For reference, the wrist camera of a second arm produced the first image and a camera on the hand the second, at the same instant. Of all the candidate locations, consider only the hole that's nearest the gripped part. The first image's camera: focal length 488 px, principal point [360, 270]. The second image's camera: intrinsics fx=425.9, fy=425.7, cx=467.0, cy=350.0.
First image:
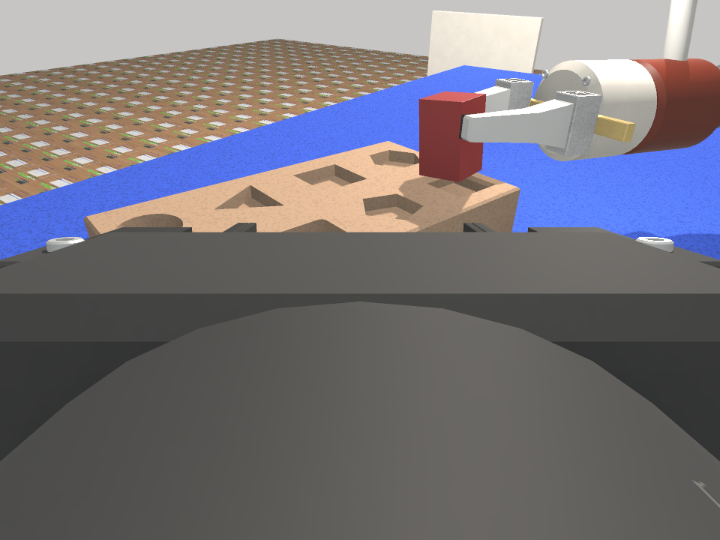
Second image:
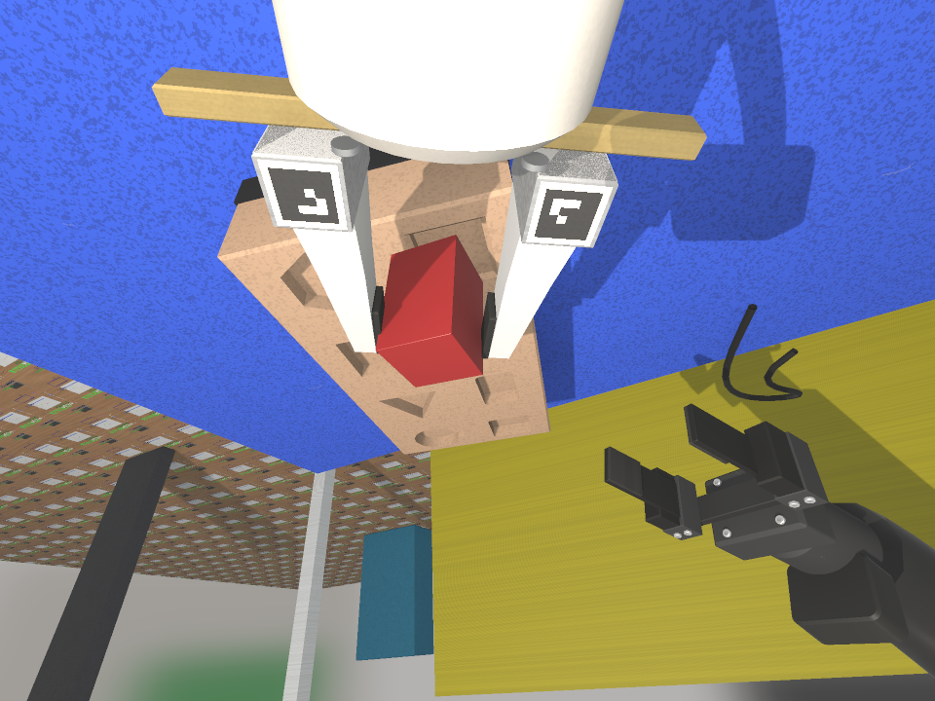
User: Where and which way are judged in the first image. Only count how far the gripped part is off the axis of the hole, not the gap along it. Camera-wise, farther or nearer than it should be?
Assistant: Farther
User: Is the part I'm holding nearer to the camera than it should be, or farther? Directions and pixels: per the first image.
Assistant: It's farther than it should be.
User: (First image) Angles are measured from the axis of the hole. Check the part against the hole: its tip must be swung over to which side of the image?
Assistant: Left
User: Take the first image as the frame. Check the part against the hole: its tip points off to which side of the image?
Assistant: Right
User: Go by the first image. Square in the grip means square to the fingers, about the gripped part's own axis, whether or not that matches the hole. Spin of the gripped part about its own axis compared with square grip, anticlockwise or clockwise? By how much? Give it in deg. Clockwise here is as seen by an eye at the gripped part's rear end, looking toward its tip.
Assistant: 28° anticlockwise
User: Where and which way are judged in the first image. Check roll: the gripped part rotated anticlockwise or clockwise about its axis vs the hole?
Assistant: Anticlockwise
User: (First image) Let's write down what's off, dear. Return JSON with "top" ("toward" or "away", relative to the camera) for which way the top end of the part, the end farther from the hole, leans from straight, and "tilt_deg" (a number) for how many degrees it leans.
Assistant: {"top": "away", "tilt_deg": 2}
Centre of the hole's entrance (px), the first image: [457, 182]
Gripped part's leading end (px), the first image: [450, 172]
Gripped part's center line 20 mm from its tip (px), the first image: [451, 138]
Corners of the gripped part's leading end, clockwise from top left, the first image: [419, 175], [443, 163], [481, 169], [459, 182]
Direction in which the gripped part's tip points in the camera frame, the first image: [0.06, 0.88, 0.48]
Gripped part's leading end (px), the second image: [438, 268]
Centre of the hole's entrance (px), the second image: [453, 257]
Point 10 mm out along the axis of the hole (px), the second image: [455, 275]
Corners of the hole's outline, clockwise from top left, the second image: [409, 238], [480, 221], [493, 274], [430, 287]
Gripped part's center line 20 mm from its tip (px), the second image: [435, 309]
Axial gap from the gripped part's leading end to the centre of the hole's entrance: 4.5 mm
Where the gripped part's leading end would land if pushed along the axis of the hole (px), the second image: [438, 260]
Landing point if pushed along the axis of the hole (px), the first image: [449, 179]
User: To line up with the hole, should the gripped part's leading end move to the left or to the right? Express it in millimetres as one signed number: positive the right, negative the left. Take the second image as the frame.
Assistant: +6.0
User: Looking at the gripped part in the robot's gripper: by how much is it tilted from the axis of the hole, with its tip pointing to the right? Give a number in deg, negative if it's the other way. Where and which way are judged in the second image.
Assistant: +5
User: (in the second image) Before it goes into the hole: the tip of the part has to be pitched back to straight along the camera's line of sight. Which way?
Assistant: Away from the lens
